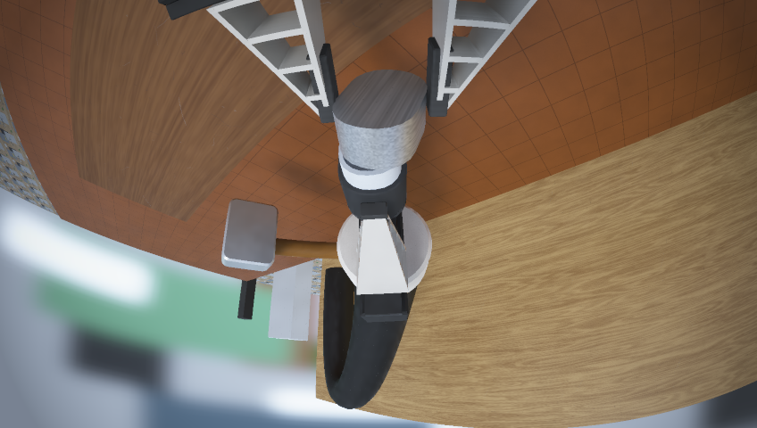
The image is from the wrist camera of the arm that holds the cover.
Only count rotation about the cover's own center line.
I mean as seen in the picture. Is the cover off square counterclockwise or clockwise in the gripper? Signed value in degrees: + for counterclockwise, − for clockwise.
-22
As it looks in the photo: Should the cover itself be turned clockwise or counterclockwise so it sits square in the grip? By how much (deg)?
22° counterclockwise
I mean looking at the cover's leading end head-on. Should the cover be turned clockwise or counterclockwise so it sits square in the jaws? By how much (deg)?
22° clockwise
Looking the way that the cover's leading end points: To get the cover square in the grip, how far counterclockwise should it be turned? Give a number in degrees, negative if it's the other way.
+22
